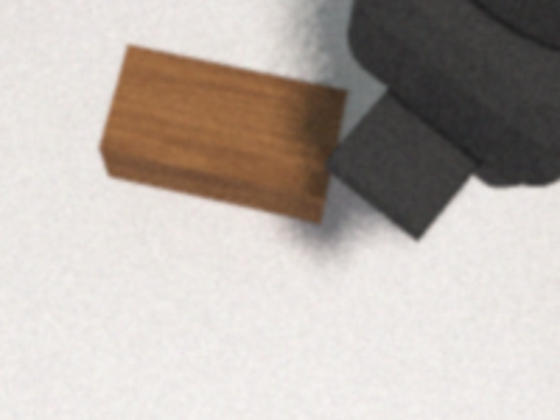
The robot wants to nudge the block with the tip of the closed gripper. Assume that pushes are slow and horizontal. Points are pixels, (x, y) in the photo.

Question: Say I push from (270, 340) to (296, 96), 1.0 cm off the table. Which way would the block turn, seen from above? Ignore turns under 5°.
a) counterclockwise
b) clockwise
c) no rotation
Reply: a
